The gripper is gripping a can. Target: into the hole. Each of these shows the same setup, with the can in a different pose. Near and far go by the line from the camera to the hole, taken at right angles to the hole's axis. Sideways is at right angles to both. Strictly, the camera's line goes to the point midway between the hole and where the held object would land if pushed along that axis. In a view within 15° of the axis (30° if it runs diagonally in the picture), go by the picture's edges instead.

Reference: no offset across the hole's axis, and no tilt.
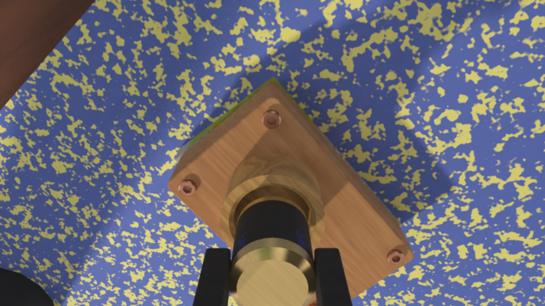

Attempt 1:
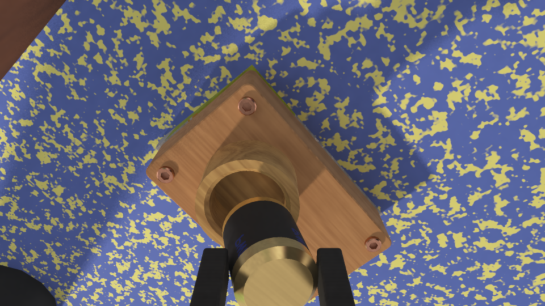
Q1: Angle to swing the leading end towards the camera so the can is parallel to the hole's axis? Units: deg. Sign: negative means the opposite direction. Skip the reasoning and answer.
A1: 1

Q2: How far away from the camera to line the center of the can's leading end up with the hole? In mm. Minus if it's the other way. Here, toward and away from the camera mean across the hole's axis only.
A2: -3.2
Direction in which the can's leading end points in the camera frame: [-0.21, -0.36, 0.91]

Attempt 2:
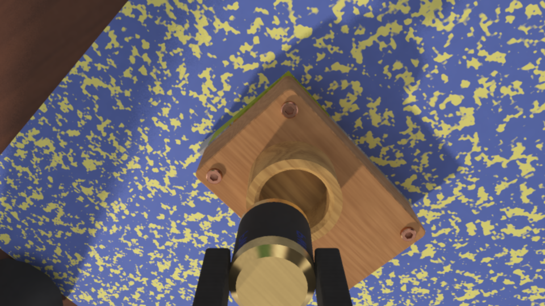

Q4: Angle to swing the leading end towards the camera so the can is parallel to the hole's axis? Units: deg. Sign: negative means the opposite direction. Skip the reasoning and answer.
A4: 3

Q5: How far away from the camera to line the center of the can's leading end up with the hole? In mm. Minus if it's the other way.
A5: 0.0
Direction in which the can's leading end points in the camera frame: [0.03, -0.32, 0.95]

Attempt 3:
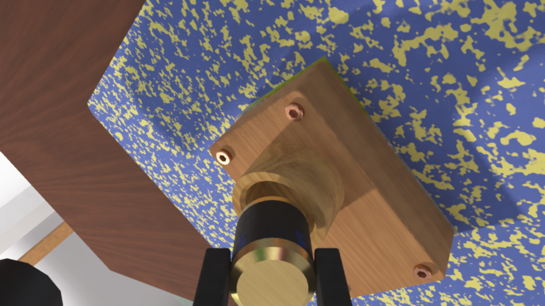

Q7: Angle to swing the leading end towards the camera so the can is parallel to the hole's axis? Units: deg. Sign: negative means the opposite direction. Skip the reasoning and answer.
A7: 25

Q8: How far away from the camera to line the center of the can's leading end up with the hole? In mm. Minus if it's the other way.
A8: 0.2
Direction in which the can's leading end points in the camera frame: [0.00, -0.37, 0.93]

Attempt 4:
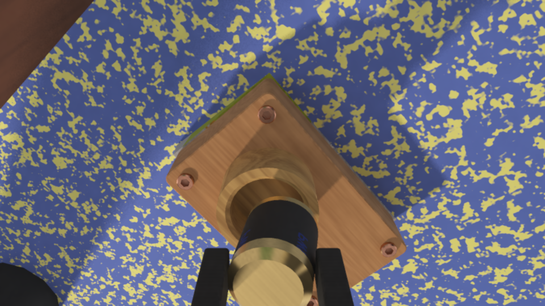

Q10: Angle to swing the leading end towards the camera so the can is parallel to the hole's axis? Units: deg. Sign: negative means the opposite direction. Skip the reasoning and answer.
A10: 0

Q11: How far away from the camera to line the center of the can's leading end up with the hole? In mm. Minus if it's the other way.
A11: -0.2
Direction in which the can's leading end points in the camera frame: [0.15, -0.38, 0.91]

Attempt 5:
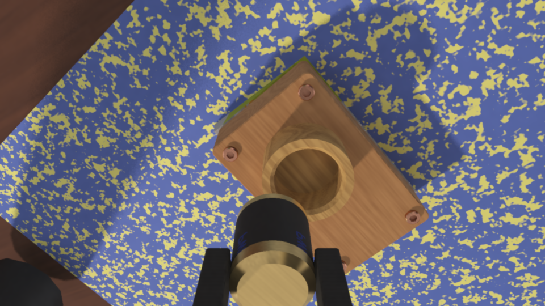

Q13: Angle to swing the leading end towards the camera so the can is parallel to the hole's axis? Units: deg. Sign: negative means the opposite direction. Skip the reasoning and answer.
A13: -3

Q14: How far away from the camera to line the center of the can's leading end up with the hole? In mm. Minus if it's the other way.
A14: -0.1
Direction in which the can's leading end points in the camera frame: [0.00, -0.44, 0.90]

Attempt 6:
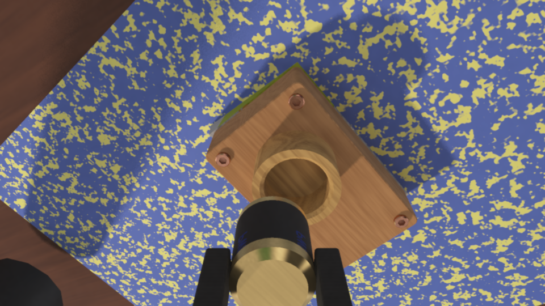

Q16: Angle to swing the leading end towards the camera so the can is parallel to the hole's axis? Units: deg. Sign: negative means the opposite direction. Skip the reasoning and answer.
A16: 4

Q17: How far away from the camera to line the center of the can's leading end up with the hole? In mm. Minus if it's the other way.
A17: 3.4
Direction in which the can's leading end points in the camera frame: [0.00, -0.37, 0.93]

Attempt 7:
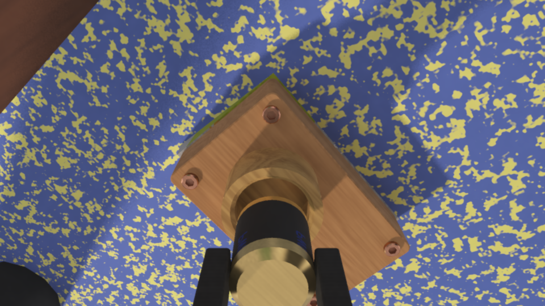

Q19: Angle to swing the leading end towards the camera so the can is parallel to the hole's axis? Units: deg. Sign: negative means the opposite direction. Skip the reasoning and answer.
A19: 0

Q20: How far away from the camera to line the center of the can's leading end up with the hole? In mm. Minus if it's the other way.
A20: -0.1
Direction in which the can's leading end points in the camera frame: [0.00, -0.37, 0.93]
